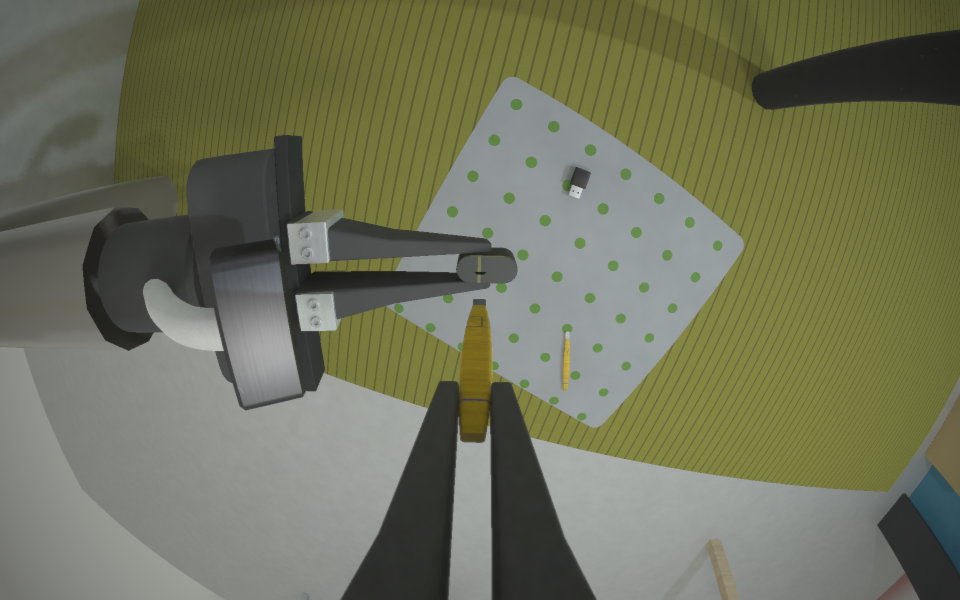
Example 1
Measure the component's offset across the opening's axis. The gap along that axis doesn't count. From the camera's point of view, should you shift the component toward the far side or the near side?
The near side

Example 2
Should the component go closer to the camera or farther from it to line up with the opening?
Closer

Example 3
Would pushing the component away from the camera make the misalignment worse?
Yes

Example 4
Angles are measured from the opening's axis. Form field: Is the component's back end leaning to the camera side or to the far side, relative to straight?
The back end leans 2° to the camera side.
